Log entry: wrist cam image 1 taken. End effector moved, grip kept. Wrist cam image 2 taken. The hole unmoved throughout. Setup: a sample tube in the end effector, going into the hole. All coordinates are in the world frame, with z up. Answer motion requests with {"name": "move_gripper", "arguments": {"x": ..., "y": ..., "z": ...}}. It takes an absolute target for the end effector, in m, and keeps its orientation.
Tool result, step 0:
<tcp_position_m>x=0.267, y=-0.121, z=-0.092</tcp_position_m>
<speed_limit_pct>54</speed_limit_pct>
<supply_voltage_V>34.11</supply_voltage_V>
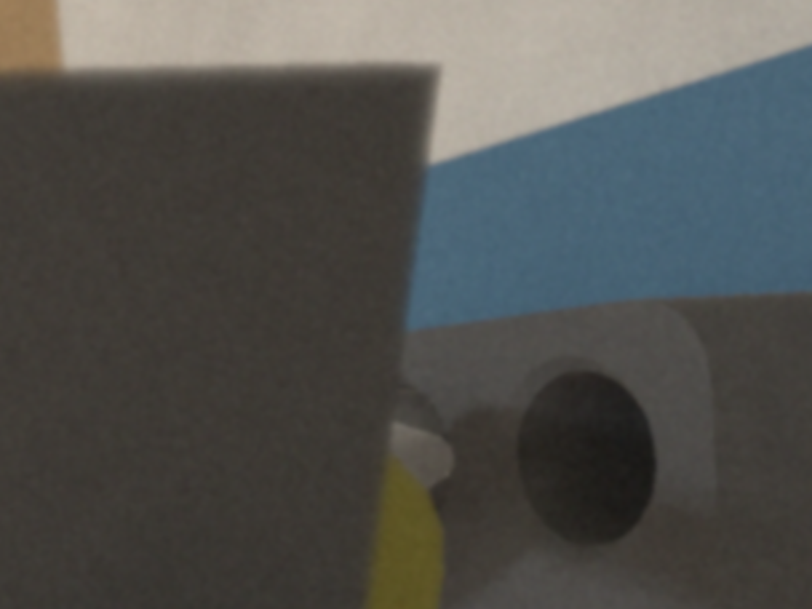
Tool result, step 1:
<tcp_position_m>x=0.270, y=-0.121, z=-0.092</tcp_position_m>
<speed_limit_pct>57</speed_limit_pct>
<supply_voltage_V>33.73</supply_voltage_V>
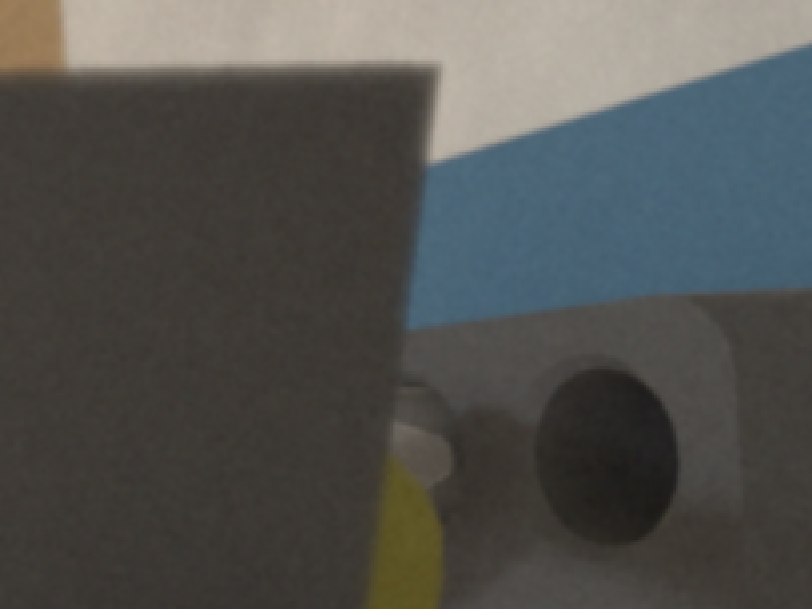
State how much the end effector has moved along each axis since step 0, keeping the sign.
x=0.003, y=0.000, z=0.000
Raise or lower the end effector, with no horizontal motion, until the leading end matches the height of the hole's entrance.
{"name": "move_gripper", "arguments": {"x": 0.270, "y": -0.121, "z": -0.105}}
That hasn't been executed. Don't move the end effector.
{"name": "move_gripper", "arguments": {"x": 0.270, "y": -0.121, "z": -0.092}}
